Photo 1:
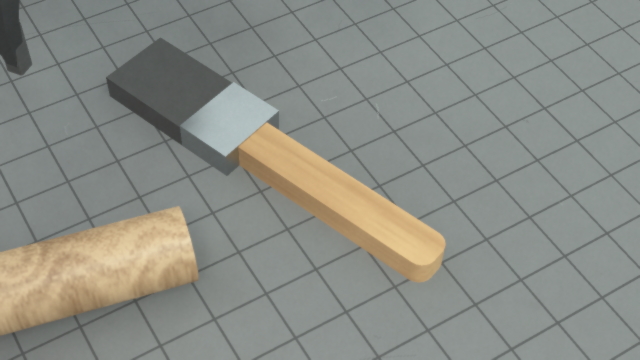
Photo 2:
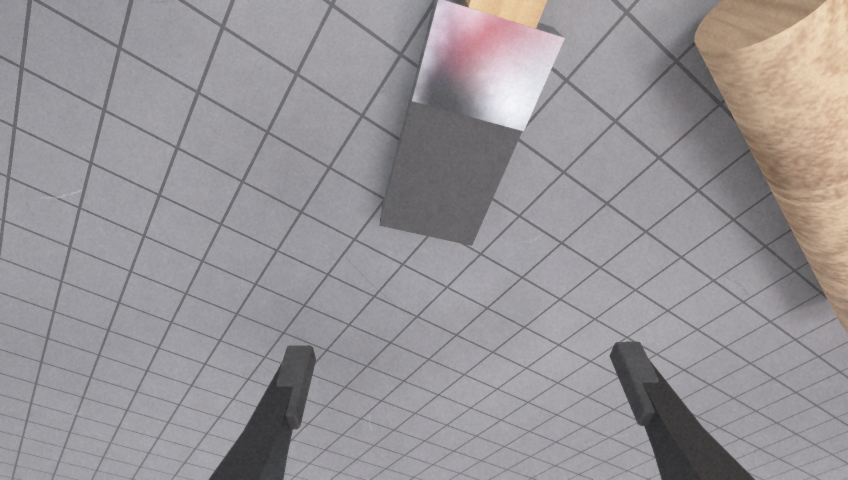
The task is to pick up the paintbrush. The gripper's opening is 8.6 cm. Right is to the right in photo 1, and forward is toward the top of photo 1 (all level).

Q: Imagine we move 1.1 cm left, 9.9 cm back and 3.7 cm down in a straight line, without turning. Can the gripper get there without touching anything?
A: No
